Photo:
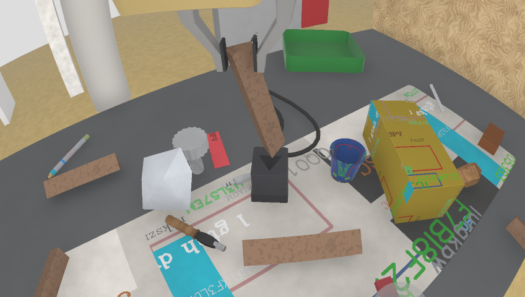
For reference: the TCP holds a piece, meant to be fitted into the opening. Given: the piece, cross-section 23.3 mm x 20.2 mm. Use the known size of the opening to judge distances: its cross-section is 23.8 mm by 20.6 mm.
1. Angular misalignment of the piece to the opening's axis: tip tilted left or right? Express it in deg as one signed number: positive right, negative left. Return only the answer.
15
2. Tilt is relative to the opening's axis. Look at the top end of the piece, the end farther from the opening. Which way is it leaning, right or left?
Left
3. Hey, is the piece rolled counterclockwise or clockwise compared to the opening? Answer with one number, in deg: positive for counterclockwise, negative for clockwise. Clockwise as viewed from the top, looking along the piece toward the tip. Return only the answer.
-3
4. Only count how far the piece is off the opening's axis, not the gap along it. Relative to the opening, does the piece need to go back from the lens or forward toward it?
Forward toward the lens, 2.4 mm.
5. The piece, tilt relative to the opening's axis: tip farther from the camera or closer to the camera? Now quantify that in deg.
0°
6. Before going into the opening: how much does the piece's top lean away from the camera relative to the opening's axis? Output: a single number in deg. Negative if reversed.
0
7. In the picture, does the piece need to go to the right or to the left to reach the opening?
It needs to go to the left.
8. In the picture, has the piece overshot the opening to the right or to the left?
It has overshot to the right.
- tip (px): (273, 148)
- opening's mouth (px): (270, 160)
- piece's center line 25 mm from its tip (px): (266, 128)
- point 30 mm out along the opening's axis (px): (269, 137)
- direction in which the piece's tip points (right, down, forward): [0.28, 0.69, 0.67]
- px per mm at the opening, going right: 1.0
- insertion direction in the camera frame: [0.03, 0.71, 0.70]
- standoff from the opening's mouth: 14.6 mm
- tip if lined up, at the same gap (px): (270, 149)
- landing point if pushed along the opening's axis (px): (273, 158)
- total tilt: 15°
